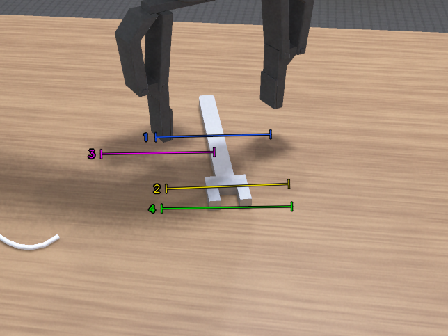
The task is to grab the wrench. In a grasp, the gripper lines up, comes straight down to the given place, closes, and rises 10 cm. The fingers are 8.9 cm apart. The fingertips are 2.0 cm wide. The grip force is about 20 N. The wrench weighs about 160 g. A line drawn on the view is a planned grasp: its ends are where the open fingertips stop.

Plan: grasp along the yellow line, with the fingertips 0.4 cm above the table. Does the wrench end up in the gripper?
Yes
